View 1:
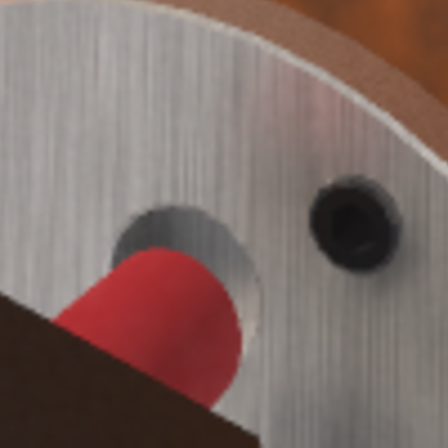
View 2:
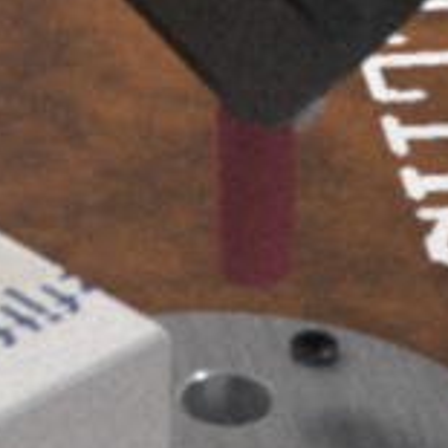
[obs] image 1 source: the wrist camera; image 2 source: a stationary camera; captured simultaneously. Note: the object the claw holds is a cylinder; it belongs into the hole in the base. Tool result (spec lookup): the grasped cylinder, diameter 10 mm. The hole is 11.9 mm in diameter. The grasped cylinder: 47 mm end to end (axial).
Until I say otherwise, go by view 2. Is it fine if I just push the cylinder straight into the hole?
Not yet. Swing the cylinder's tail end 3 degrees toward the camera, pivoting on its tip. Shift the cylinder 0.30 cm left and 0.47 cm toward the camera. Then guide it straight in.
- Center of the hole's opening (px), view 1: (181, 291)
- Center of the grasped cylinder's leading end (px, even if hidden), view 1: (171, 327)
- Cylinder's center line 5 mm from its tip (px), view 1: (147, 350)
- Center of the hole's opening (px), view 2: (226, 397)
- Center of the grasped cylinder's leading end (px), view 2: (254, 269)
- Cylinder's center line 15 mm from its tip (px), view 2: (255, 164)
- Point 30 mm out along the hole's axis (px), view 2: (232, 194)
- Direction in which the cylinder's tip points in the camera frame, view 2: [0.02, 0.89, 0.45]
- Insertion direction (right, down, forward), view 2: [-0.01, 0.87, 0.49]
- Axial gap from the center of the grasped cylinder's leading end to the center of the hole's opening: 1.63 cm
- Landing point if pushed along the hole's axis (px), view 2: (250, 377)
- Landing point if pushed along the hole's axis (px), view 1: (234, 250)
